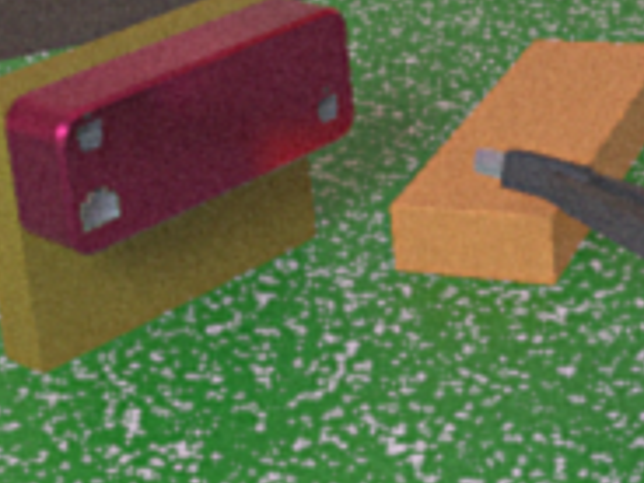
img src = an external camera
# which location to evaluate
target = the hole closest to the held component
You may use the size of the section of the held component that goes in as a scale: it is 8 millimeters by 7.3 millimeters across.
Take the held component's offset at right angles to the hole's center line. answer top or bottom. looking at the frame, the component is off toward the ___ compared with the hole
bottom
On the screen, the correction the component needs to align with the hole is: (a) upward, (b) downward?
(a) upward
